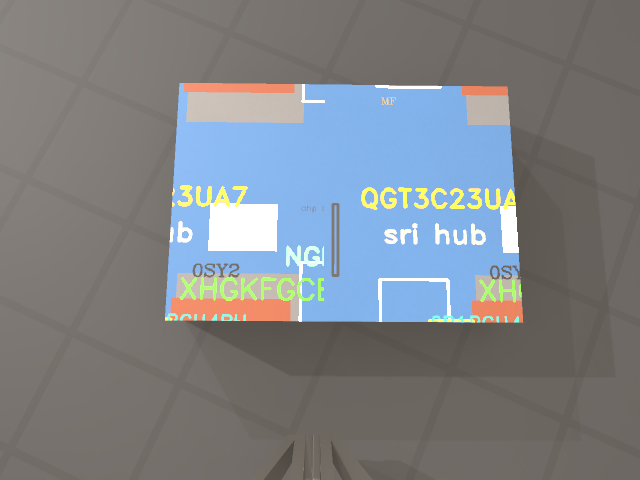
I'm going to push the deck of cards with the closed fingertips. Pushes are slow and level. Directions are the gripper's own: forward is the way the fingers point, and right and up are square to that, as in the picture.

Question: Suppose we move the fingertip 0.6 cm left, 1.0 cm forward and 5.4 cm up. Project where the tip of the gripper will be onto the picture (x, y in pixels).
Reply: (291, 216)

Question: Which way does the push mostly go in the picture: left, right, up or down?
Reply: up

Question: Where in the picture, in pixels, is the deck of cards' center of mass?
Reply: (342, 206)

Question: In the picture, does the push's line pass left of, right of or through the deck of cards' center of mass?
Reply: Left of it

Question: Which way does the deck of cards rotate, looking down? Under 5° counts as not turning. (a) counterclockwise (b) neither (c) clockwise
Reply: c
